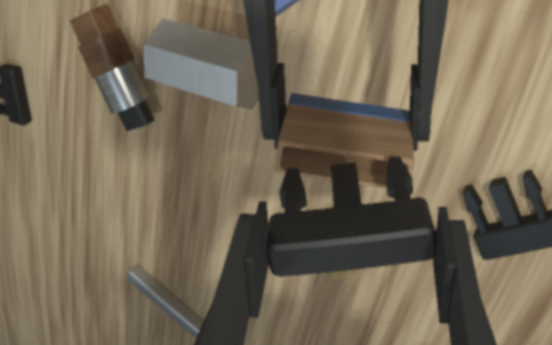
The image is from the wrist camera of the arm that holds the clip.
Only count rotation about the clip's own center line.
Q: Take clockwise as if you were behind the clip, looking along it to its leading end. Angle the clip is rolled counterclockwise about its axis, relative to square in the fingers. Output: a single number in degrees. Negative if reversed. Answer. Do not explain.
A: 6

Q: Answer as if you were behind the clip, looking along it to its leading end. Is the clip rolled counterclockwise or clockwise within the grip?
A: Counterclockwise

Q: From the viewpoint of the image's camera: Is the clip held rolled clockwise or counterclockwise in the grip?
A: Counterclockwise
